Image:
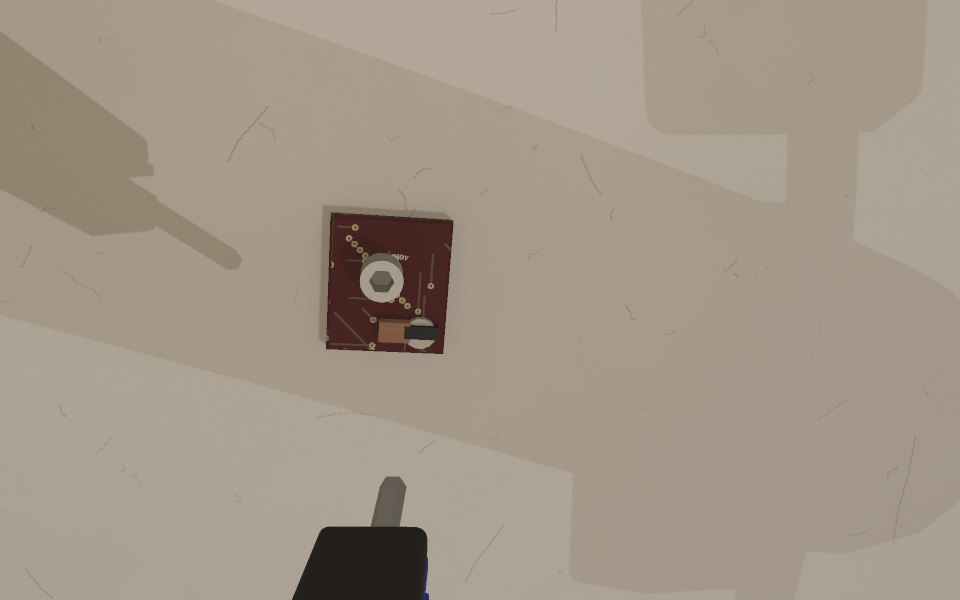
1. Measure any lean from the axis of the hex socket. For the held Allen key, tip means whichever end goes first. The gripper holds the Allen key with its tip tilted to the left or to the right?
The tip is tilted to the right.
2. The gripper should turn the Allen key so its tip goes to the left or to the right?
So the tip goes to the left.
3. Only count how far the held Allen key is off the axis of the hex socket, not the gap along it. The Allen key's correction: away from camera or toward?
Toward the camera.
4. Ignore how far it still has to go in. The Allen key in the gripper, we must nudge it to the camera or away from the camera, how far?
To the camera, 26.4 mm.
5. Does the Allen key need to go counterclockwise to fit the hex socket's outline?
No
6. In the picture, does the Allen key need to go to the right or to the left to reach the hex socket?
It needs to go to the left.
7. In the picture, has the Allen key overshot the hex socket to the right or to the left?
It has overshot to the right.
